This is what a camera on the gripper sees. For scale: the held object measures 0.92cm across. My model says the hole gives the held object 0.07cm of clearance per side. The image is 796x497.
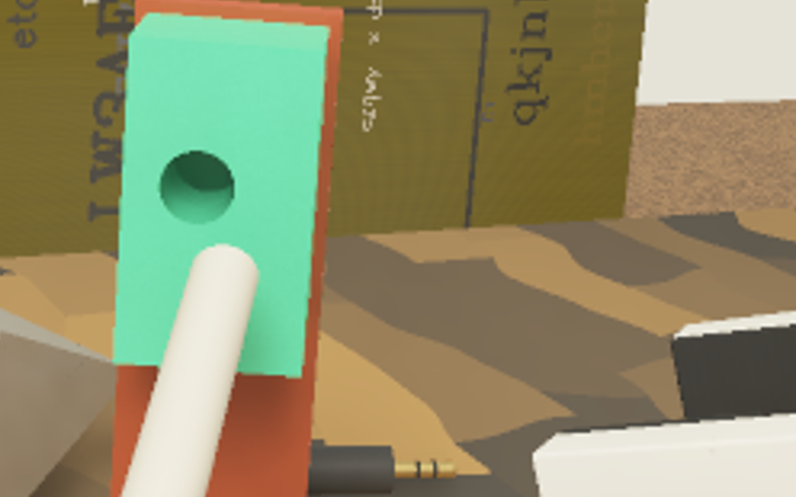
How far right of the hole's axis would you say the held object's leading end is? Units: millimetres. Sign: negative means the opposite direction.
7.3

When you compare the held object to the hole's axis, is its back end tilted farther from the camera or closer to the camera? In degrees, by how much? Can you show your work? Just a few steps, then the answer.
If it were straight, the held object would be seen about 17° from end-on
It's seen about 34° from end-on
Its back end leans 34 - 17 = 17° farther from the camera, so its tip points closer to the camera
Answer: farther, 17°

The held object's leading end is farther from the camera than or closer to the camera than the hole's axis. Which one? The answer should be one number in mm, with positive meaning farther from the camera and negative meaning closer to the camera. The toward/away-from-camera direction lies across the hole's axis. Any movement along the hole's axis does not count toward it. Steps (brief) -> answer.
Tip at (224,274), hole at (197,187)
Gap along the axis ≈ 10.6 mm
Pushed straight in, it lands at (230,253)
Its miss has a component of 51.9 px farther from the camera
Scale that way ≈ 6.91 px/mm
Offset = 51.9 / 6.91 = 7.5 mm
Answer: 7.5
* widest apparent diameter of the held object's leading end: 68 px
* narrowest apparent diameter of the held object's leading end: 56 px
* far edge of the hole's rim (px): (185,222)
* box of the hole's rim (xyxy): [159, 150, 234, 224]
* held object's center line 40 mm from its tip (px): (174,458)
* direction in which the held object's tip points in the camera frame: [0.08, -0.49, 0.87]
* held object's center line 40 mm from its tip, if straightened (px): (197,372)
